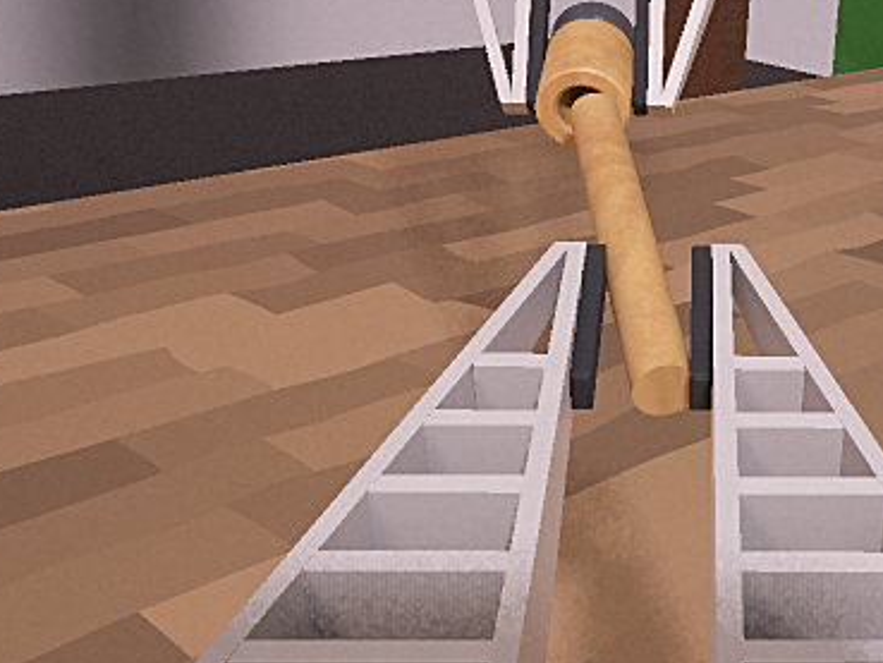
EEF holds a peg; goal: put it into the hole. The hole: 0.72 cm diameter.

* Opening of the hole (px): (582, 110)
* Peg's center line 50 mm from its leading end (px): (653, 345)
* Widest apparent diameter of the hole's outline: 50 px
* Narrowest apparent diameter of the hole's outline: 43 px
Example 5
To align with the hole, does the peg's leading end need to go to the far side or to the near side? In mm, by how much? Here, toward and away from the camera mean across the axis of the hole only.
Far side, 3 mm
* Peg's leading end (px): (594, 114)
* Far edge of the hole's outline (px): (579, 131)
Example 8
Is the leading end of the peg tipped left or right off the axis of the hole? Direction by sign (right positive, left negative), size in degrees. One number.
-11
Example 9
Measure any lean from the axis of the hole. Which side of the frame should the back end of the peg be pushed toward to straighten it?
Left
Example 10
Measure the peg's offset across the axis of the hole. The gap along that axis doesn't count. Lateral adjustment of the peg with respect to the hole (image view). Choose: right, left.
Left
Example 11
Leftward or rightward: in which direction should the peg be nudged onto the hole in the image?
Leftward
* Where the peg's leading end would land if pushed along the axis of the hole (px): (597, 91)
